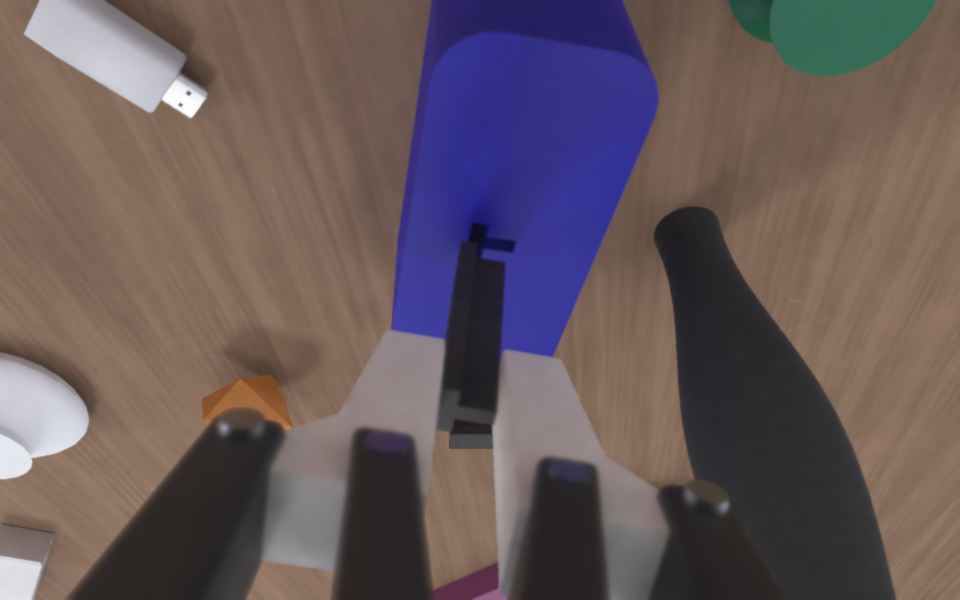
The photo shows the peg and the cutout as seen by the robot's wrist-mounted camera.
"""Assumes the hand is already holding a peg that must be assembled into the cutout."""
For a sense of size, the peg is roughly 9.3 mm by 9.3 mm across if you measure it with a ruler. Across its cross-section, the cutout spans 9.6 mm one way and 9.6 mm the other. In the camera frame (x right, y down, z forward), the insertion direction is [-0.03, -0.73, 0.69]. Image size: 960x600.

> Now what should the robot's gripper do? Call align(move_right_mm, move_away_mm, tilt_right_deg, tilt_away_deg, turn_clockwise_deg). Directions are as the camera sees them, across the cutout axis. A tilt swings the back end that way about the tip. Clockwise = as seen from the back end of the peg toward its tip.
align(2.3, -1.1, 5, 8, 1)
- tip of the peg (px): (480, 264)
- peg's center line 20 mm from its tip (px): (474, 331)
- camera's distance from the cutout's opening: 13.8 cm
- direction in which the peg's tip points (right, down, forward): [0.06, -0.63, 0.78]
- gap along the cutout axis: 4.4 mm
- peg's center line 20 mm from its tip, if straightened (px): (484, 342)
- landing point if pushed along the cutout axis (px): (480, 248)
